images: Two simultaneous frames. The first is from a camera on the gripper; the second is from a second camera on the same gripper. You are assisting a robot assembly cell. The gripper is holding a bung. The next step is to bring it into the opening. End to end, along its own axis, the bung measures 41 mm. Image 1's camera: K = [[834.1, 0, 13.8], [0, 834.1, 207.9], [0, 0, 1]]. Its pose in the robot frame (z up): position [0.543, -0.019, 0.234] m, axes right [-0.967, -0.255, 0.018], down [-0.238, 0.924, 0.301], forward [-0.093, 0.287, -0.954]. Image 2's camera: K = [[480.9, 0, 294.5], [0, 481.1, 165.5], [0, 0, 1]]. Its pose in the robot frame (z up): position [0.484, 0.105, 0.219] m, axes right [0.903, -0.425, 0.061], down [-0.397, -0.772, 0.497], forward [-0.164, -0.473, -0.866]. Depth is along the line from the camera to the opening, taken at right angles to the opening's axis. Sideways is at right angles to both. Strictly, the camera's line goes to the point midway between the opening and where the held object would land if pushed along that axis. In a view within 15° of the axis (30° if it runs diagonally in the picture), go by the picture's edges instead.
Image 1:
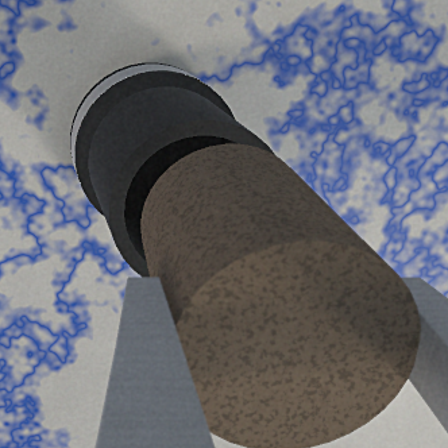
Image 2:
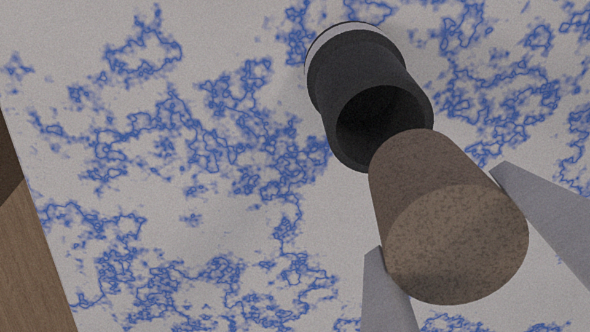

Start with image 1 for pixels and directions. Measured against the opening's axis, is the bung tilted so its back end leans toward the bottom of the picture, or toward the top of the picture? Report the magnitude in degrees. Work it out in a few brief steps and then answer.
Leading end at (223, 221)
30 mm back along its center line: (270, 308)
If it were straight, that would be at (276, 287)
The difference has a component of 22.0 px toward the bottom of the picture
At about 6.36 px/mm, that's 22.0 / 6.36 = 3.5 mm
Its back end leans asin(3.5 / 30) = 7° that way, so its leading end points toward the top of the picture
=> down, 7°
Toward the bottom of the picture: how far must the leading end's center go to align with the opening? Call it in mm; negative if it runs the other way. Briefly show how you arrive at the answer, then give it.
Leading end at (223, 221), opening at (199, 209)
Gap along the axis ≈ 26.7 mm
Pushed straight in, it lands at (190, 181)
Its miss has a component of 27.8 px toward the top of the picture
Scale that way ≈ 4.56 px/mm
Offset = 27.8 / 4.56 = 6.1 mm
=> 6.1
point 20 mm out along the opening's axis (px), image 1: (223, 241)
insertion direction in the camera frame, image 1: [-0.02, -0.30, 0.95]
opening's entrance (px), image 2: (380, 127)
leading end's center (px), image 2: (415, 173)
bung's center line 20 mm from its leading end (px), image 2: (432, 204)
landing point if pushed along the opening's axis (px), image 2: (394, 135)
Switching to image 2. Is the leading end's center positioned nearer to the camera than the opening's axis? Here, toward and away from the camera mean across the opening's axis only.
no
